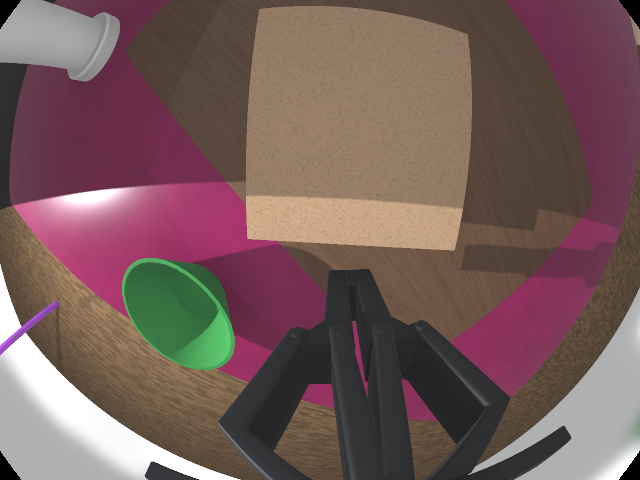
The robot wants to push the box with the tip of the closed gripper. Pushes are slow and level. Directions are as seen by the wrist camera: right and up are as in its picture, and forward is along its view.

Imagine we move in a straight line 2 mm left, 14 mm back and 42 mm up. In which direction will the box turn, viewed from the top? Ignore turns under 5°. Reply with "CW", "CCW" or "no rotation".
no rotation

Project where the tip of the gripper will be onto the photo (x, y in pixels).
(348, 211)
